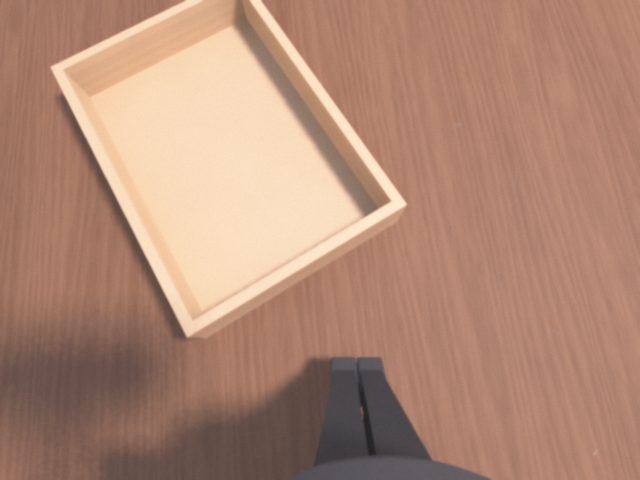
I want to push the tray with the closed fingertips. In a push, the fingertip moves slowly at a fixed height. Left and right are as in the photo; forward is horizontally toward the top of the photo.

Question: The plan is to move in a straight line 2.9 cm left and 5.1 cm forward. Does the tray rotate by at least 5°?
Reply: No

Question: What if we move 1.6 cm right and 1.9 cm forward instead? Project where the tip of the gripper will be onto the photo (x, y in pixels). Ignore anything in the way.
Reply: (399, 310)
